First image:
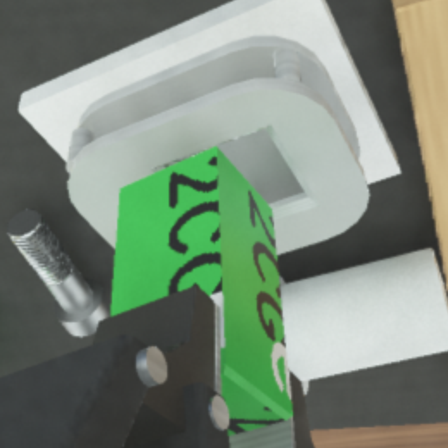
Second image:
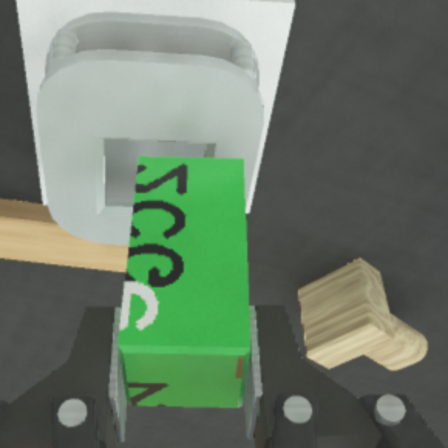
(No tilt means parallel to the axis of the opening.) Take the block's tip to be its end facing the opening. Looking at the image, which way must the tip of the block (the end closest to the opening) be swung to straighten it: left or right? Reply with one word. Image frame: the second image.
left
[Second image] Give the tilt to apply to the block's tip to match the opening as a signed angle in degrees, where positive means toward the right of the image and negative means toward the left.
-2°
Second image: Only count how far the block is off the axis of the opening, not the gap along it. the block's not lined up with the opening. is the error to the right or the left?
to the right
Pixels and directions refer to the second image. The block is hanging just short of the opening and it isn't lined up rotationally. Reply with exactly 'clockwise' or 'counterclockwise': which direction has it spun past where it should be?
counterclockwise
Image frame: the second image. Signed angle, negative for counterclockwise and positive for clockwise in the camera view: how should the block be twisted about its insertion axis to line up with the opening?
4°
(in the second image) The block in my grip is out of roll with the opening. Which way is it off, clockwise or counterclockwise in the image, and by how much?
Counterclockwise, by 4°.
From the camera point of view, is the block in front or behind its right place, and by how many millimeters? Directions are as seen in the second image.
In front, 5 mm
